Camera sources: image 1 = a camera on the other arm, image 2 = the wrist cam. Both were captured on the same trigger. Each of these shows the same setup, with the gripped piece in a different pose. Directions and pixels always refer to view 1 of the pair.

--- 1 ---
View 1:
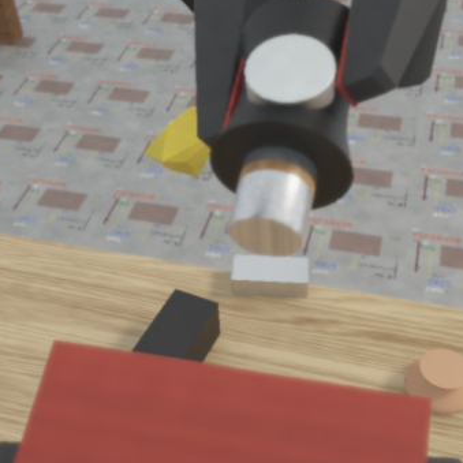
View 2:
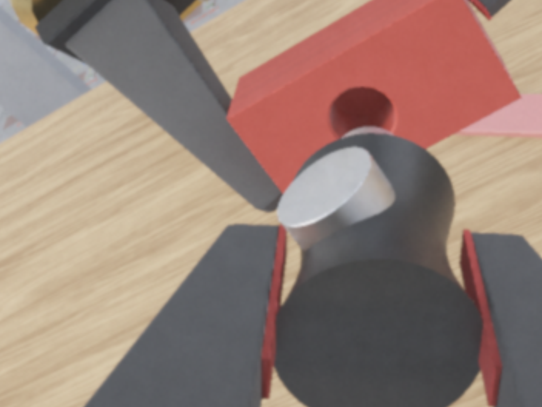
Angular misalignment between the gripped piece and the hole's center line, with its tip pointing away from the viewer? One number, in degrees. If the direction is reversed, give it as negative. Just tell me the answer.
0
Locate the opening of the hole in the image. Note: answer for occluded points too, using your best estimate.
(259, 401)
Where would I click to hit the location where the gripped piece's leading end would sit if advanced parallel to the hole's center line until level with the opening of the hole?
(235, 388)
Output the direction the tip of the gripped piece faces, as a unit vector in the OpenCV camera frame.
[-0.22, 0.88, -0.41]

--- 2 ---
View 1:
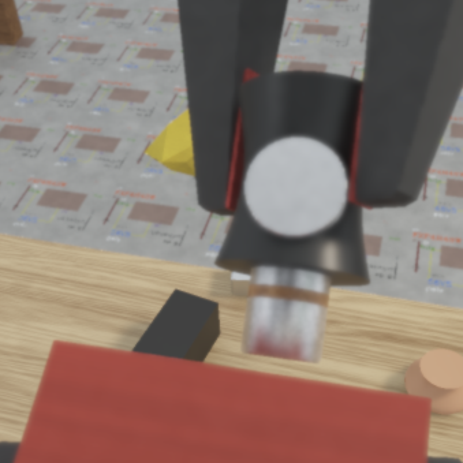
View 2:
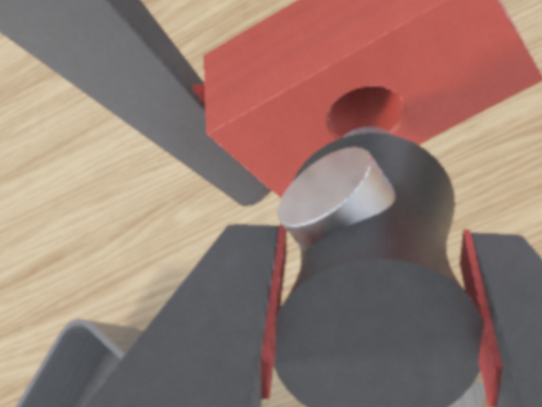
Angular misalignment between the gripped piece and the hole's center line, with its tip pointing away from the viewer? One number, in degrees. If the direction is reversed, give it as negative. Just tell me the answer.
20
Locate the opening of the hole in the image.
(259, 401)
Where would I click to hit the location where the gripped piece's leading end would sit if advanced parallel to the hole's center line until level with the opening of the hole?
(271, 405)
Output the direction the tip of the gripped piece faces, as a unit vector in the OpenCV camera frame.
[-0.14, 0.99, -0.08]

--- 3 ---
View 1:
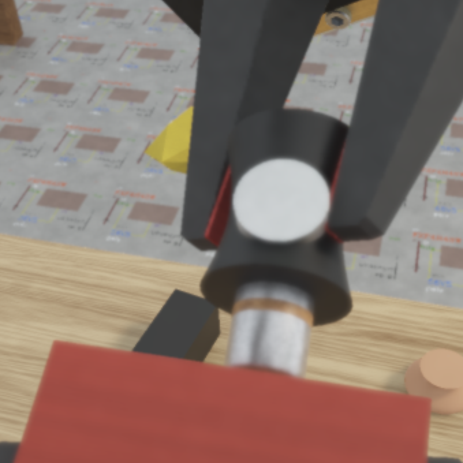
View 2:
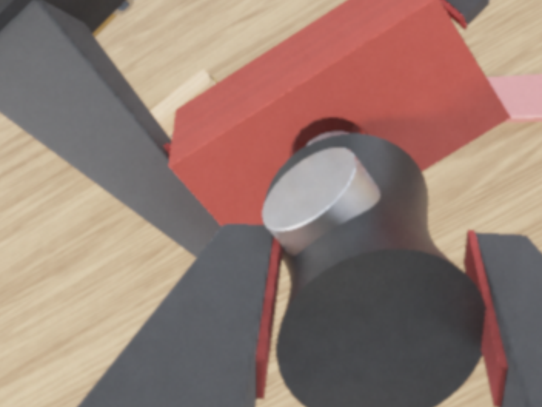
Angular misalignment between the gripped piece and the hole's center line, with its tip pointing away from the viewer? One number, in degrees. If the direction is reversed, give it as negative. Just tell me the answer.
2
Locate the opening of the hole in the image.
(259, 401)
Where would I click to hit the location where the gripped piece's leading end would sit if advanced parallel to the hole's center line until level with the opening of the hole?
(259, 401)
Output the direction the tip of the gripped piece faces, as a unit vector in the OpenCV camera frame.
[-0.17, 0.91, -0.38]
